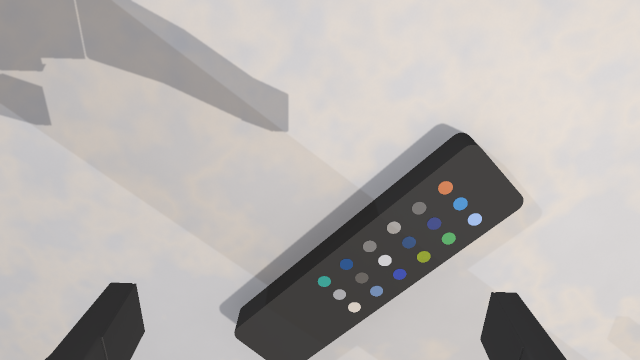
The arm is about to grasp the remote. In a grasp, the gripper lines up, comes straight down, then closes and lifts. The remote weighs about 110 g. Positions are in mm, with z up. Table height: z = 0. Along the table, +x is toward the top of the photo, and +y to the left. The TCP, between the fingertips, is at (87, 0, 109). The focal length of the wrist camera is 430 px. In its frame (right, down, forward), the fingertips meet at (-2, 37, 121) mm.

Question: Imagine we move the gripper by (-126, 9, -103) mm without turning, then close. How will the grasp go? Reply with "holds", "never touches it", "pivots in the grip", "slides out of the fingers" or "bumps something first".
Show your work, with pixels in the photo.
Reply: Open fingertips: (224, 354) and (380, 358)
Their height above the table: 6 mm
Way in: clear.
The fingers overlap it by 12 mm from their tips.
They meet a corner or a slope.
That's too steep for friction to hold.
Answer: slides out of the fingers
